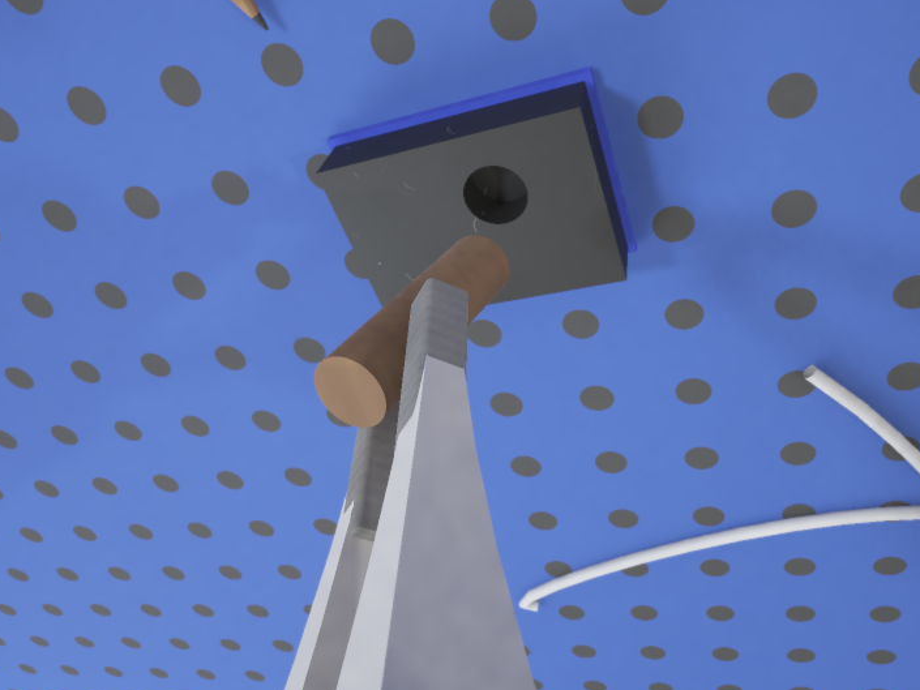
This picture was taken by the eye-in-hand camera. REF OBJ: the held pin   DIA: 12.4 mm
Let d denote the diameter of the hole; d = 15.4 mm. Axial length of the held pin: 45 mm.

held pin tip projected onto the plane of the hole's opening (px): (508, 174)
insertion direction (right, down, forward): [0.16, -0.62, 0.77]
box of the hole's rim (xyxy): [463, 165, 527, 224]

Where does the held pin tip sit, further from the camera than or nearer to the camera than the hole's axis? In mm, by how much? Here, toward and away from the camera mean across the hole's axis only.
6.4 mm nearer

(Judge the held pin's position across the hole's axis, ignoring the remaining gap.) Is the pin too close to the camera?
Yes.

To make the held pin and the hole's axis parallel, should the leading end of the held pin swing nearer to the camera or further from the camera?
nearer

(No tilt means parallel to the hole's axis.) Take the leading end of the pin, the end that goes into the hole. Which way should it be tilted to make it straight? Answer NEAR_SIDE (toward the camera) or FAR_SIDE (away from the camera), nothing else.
NEAR_SIDE
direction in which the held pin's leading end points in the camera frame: [0.41, -0.48, 0.77]
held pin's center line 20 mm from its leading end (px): (431, 313)
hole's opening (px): (495, 195)
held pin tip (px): (480, 265)

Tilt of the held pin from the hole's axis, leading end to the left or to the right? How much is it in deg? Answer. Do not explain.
16° right

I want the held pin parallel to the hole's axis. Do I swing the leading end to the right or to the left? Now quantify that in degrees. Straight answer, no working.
16° left
